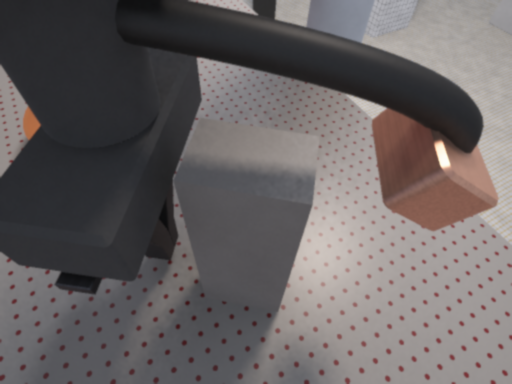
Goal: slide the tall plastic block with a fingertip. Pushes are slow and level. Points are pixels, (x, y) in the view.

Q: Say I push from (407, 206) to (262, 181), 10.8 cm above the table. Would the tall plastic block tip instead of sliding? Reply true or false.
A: true
